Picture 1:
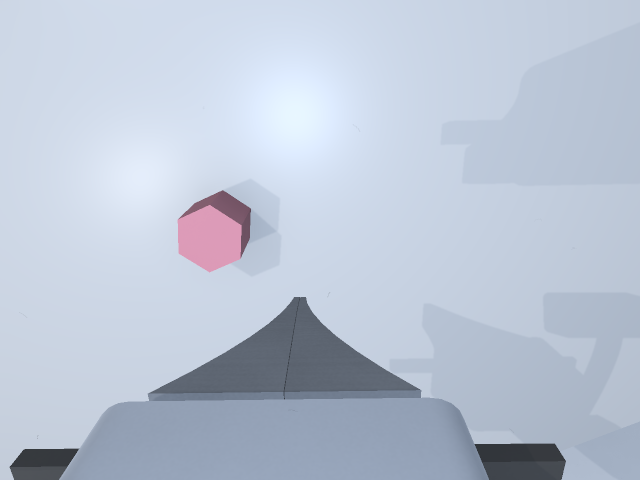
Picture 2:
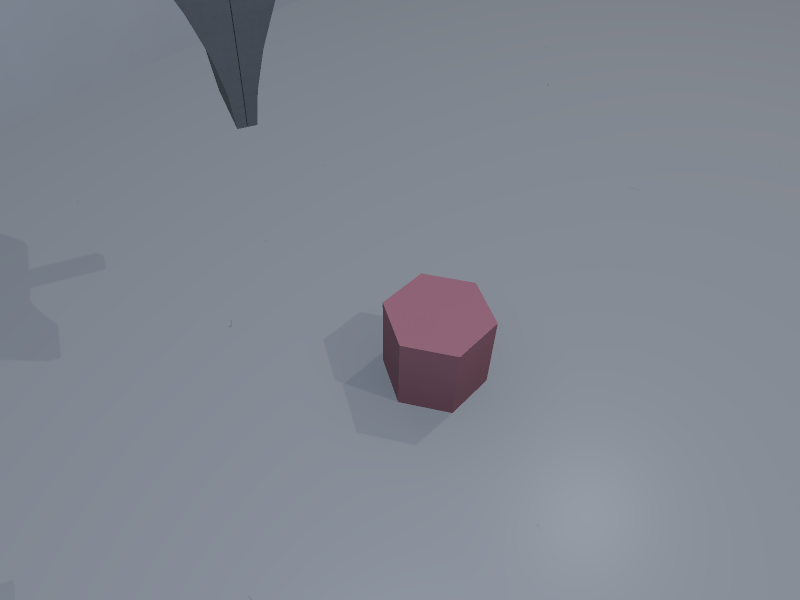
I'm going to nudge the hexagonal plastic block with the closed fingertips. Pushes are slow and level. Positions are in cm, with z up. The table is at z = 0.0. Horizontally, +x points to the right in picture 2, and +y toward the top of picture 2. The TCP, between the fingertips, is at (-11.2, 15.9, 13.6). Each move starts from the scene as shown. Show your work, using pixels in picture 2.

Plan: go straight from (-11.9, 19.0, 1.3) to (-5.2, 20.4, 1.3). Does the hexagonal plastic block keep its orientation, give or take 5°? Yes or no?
Center of mass: (436, 342)
Path: (285, 345) to (447, 322)
Looking along the push, its line passes 1.4 cm left of the center of mass.
Pushing on the left turns it clockwise.
Answer: No

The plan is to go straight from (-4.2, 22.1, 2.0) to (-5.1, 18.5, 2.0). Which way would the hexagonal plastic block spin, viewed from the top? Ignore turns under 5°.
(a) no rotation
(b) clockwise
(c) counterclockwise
Center of mass: (436, 342)
Path: (470, 281) to (456, 345)
Looking along the push, its line passes 0.8 cm left of the center of mass.
Pushing on the left turns it clockwise.
Answer: b
